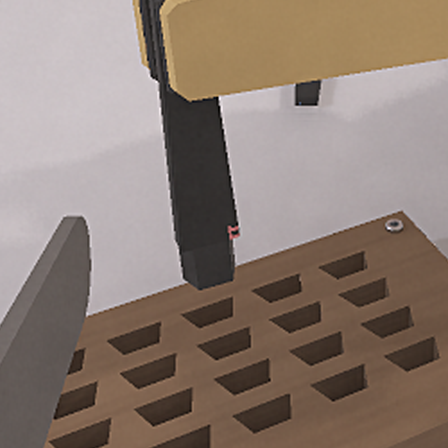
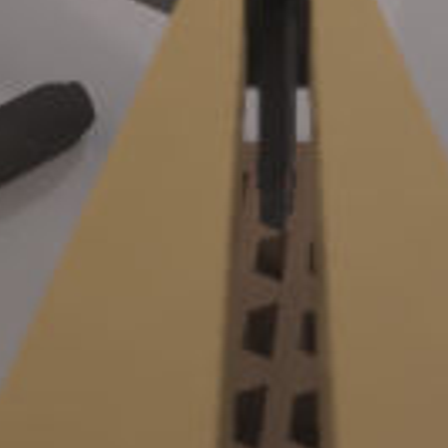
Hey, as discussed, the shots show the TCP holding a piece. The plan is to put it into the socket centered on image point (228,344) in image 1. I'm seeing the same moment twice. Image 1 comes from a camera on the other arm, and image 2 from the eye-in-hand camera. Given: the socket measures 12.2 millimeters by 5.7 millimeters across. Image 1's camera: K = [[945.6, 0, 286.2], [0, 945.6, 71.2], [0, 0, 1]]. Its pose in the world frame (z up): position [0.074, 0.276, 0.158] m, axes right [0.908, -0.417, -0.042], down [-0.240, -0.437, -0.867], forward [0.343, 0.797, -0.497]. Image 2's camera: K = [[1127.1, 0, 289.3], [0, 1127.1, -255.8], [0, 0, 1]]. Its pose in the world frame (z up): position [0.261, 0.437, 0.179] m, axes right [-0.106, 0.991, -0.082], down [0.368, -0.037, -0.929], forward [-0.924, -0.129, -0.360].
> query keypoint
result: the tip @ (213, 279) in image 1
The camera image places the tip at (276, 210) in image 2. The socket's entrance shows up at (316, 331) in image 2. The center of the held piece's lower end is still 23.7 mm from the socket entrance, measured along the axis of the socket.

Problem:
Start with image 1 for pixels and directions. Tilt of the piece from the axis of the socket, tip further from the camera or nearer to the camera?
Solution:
Nearer

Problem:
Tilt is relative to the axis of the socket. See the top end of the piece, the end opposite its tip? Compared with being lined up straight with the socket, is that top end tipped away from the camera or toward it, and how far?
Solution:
Away from the camera, 5 degrees.
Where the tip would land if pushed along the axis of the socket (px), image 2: (288, 314)
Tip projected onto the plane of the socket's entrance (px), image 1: (222, 368)
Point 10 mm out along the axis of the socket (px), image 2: (312, 288)
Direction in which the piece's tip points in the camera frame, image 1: [0.07, 0.90, 0.42]
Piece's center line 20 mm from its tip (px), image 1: (201, 189)

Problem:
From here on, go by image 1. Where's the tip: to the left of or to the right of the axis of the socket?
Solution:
Left

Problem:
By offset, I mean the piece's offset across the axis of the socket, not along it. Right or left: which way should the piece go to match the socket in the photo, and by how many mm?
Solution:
Right, 1.7 mm
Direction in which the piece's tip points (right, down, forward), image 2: [-0.01, 0.93, 0.38]
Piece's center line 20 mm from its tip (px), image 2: (277, 116)

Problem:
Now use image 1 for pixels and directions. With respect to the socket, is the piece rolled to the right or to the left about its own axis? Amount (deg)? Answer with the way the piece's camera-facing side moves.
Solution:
Left, 4°
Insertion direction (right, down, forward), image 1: [0.04, 0.87, 0.50]

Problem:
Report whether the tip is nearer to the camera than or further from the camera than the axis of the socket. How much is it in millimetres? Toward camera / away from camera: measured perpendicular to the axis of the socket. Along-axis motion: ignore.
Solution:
Nearer, 6.1 mm

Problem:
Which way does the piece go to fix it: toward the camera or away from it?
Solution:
Away from the camera, 6.1 mm.

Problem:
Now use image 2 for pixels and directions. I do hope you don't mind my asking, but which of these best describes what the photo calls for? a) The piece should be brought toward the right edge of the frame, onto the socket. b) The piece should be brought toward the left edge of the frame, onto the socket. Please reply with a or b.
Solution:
a

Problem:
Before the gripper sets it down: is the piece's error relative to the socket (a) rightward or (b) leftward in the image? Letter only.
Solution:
b
